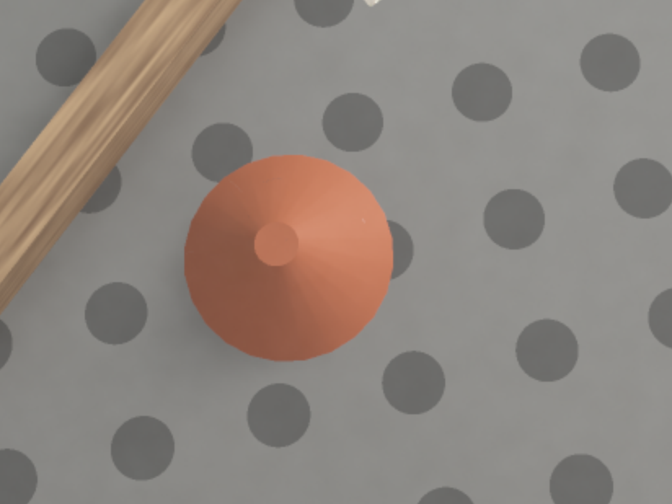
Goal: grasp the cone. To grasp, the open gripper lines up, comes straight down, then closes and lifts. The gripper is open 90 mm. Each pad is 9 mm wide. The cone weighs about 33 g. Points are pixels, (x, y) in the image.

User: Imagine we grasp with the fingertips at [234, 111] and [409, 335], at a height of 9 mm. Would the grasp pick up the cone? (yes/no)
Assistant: no
